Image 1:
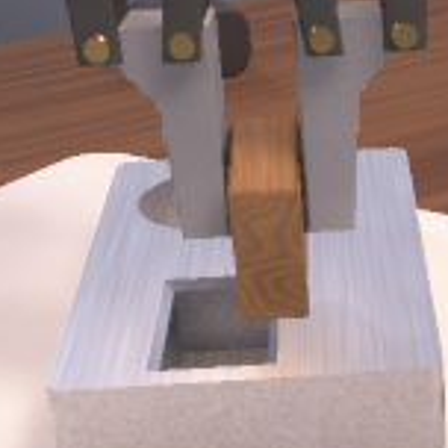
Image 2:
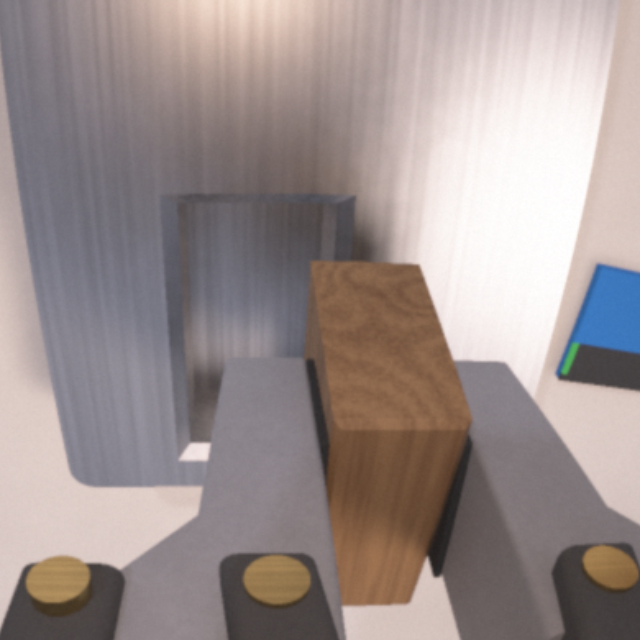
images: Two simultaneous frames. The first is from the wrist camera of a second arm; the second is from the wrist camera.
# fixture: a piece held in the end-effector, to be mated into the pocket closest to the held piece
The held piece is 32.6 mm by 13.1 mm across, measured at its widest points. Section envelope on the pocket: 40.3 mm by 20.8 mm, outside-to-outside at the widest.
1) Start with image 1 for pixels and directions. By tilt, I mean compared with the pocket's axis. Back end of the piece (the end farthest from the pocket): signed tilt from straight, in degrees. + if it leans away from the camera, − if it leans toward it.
-7°

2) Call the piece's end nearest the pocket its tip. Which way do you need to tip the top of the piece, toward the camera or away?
away

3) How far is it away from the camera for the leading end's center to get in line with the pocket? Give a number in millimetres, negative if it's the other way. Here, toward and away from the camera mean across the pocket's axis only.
-0.4

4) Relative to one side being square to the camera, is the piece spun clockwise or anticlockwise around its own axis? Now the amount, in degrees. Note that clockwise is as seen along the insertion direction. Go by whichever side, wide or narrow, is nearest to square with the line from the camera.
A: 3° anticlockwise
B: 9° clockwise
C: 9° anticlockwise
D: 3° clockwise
D

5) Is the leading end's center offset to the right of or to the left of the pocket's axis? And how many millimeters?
12.5 mm right

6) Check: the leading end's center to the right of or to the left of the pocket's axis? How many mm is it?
12.5 mm right
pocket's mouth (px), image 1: (217,319)
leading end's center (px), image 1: (276,278)
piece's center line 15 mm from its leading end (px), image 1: (269,211)
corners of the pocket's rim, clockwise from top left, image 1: (173,282), (271,277), (267,359), (157,366)
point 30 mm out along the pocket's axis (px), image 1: (201,177)
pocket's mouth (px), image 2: (256,341)
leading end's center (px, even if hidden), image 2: (351,363)
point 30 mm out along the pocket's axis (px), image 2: (262,486)
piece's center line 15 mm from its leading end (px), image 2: (366,445)
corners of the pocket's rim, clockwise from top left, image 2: (175,208), (339,208), (320,450), (189,450)
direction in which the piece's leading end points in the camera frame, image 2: [-0.01, -0.75, 0.66]
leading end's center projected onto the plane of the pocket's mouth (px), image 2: (344,333)
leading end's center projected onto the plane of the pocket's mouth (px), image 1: (279,312)

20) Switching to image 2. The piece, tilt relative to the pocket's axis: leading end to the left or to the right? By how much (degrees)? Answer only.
1° right
